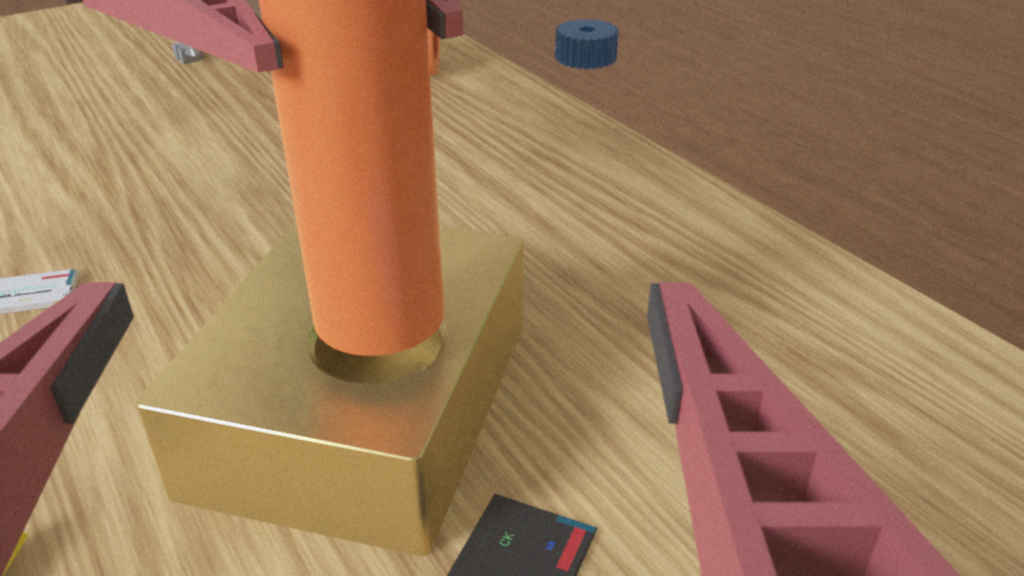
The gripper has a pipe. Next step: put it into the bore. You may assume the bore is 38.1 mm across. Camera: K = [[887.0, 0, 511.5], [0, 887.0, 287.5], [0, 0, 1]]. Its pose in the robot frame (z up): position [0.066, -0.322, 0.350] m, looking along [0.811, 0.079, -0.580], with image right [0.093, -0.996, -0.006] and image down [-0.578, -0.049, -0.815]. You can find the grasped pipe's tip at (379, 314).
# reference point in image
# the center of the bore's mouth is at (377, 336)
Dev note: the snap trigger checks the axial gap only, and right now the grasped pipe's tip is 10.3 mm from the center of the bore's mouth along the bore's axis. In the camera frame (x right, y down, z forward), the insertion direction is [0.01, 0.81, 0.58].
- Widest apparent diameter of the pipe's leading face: 131 px
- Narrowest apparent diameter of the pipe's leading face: 77 px
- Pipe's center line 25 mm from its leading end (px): (371, 241)
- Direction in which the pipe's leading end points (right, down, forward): [0.01, 0.82, 0.58]
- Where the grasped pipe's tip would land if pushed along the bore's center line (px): (382, 341)
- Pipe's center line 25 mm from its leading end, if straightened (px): (371, 241)

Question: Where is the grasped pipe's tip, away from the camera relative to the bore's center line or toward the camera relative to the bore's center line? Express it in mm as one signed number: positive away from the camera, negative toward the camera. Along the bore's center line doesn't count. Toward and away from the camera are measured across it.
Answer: -2.6

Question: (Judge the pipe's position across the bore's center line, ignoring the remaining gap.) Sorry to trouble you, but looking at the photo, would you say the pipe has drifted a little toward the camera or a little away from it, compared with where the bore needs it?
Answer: toward

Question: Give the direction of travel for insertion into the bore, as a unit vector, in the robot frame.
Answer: [0.00, 0.00, -1.00]

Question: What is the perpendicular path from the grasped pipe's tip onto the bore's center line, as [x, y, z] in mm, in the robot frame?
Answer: [2.2, 2.0, 0.0]

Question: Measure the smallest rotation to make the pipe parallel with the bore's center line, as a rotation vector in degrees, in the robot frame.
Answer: [0, 0, 0]

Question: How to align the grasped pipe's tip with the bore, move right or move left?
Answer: Left

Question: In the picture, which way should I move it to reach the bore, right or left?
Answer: left

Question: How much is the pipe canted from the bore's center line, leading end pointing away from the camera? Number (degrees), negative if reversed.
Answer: 0

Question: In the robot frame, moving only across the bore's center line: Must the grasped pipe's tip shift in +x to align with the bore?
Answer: Yes
